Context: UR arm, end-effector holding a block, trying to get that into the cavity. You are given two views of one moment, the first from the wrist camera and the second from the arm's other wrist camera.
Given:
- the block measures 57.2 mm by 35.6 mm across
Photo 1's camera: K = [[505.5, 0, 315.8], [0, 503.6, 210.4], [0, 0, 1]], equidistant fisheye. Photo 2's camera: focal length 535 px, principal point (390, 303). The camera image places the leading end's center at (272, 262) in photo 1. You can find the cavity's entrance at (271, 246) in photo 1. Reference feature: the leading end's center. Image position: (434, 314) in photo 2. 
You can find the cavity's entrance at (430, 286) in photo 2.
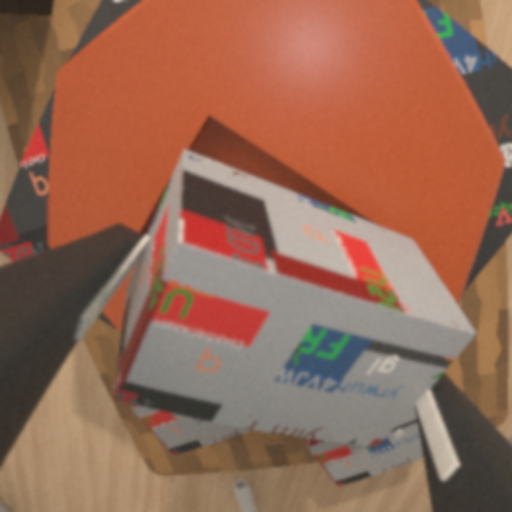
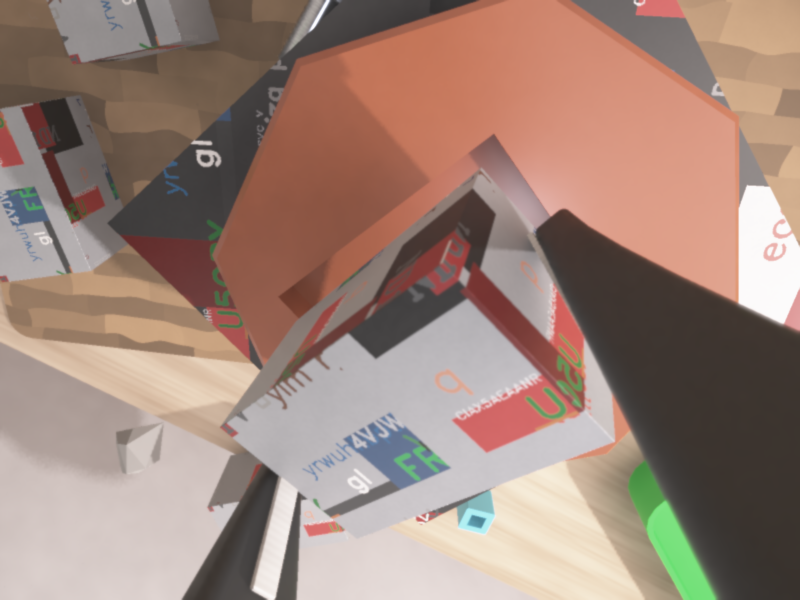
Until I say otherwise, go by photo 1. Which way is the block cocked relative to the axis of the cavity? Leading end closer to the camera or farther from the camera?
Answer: Closer
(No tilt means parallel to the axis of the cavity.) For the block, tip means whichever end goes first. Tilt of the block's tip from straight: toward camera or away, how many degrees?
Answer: Toward, 8°
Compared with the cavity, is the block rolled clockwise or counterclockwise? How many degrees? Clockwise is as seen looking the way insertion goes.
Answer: 7° counterclockwise
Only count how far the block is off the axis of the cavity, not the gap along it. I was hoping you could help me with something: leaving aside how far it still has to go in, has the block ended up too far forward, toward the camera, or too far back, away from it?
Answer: forward
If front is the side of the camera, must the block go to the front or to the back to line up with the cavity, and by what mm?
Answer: To the back, 1 mm.
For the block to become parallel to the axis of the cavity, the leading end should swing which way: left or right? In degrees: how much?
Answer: 13° right
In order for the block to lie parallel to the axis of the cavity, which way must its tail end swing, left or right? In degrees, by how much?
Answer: 13° left
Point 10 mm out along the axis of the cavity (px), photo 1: (268, 263)
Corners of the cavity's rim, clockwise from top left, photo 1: (208, 114), (414, 249), (326, 355), (133, 241)
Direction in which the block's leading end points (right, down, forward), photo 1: [-0.21, -0.48, 0.85]
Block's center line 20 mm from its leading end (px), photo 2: (411, 376)
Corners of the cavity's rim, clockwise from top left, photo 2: (277, 296), (493, 133), (590, 275), (381, 404)
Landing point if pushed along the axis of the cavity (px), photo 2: (432, 291)
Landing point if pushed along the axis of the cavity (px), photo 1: (275, 243)
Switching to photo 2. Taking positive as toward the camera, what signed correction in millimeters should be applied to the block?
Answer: +1 mm
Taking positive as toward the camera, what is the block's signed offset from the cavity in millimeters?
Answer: -1 mm
